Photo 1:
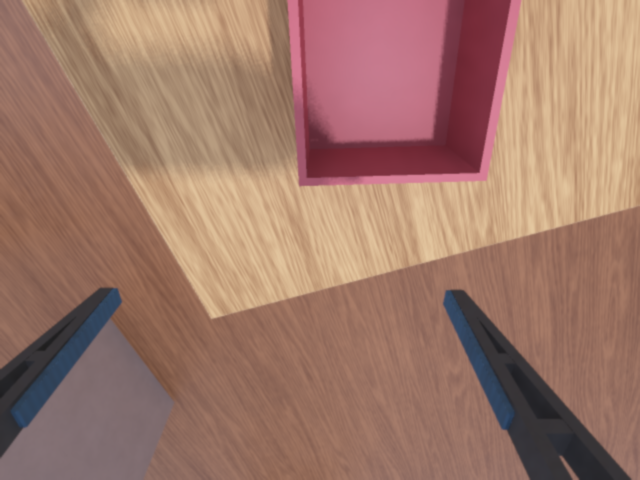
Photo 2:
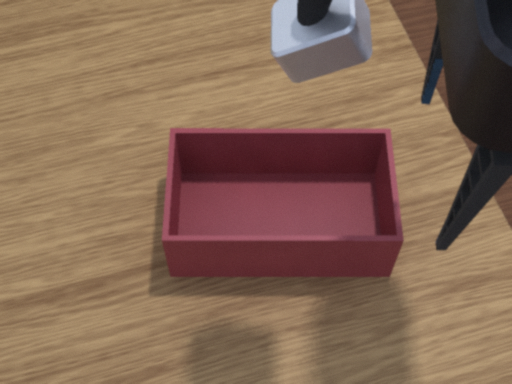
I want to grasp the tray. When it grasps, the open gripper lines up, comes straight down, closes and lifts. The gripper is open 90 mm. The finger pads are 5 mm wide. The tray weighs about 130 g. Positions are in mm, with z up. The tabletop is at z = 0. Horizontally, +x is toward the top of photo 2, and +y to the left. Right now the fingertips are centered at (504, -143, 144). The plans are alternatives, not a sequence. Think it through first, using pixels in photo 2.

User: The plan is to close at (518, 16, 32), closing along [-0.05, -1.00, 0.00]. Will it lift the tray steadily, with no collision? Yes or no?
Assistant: Open fingertips: (103, 235) and (232, 241)
Their height above the table: 32 mm
Way in: clear.
The fingers overlap it by 25 mm from their tips.
Width at the pads: 3 mm
Once gripped, the pads press on it head-on.
Weight: about 130 g
Center of mass: (279, 207), 84 mm horizontally from the middle of where it's gripped
The pads can hold that.
Answer: Yes

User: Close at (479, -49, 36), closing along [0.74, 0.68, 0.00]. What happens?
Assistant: Open fingertips: (216, 244) and (309, 337)
Their height above the table: 36 mm
Way in: clear.
The fingers overlap it by 21 mm from their tips.
Width at the pads: 6 mm
Once gripped, the pads press on it about 25° from head-on.
Weight: about 130 g
Center of mass: (279, 207), 58 mm horizontally from the middle of where it's gripped
That's more twist than the pads can resist.
Answer: It swings in the fingers, since they grip too far from its center of mass.
